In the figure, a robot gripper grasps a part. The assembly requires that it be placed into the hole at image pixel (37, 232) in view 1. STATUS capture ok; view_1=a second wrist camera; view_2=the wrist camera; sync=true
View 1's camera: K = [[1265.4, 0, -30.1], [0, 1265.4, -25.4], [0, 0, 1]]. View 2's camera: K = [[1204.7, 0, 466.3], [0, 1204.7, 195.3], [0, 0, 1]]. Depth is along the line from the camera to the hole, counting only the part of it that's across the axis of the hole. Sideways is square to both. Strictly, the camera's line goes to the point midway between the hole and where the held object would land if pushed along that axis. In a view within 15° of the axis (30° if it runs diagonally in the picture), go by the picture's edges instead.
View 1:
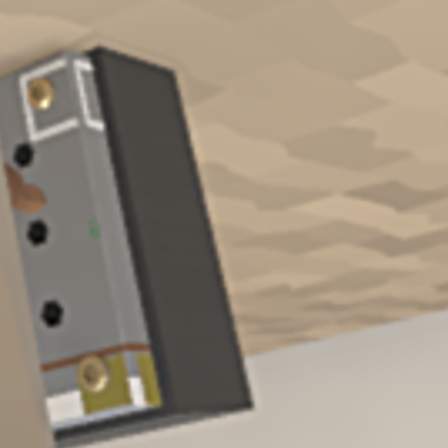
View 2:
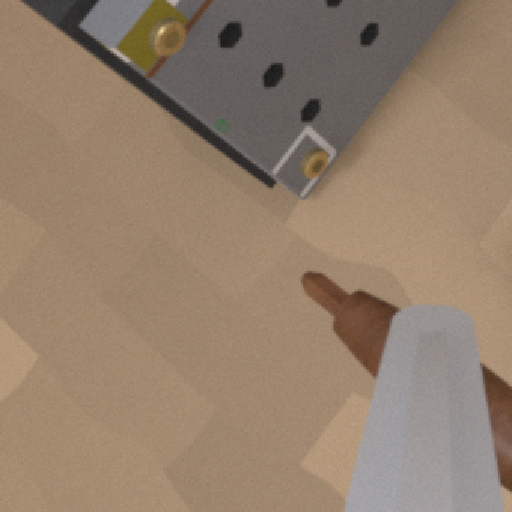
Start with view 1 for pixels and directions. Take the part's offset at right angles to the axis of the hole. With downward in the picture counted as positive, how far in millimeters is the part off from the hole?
-4.2 mm

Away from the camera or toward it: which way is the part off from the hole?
toward
